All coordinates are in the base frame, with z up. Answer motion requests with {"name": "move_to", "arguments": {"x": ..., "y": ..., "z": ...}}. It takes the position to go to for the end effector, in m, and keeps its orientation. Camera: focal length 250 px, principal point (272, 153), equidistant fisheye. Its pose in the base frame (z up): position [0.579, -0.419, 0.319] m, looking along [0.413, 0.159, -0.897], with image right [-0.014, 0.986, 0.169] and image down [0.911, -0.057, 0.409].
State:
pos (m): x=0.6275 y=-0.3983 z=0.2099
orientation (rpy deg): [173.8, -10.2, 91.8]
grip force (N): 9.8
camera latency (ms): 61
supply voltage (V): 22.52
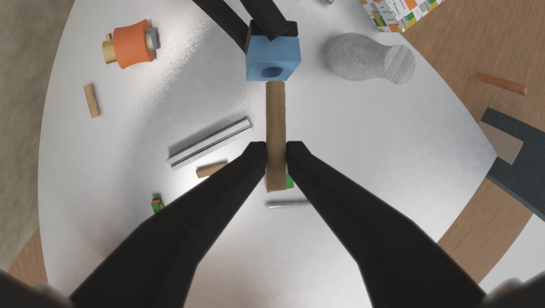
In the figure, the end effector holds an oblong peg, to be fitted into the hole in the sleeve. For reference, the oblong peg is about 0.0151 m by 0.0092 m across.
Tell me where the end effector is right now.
x=0.6275 y=-0.3983 z=0.2099
